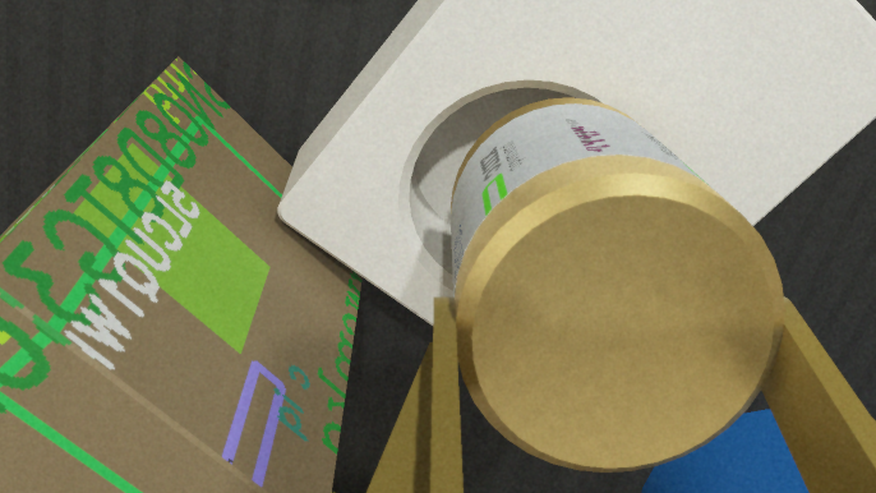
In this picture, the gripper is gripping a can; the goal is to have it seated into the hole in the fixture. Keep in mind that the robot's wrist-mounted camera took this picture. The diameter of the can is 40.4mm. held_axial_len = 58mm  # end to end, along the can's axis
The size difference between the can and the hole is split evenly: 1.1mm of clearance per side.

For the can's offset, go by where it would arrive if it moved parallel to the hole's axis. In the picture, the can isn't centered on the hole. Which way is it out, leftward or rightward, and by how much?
Rightward, 6 mm

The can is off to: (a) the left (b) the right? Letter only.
b

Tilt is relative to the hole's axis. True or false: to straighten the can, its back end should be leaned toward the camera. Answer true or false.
false

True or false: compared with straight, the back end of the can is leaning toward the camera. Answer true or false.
true

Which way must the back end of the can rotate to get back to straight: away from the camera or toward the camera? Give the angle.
Away from the camera, 9°
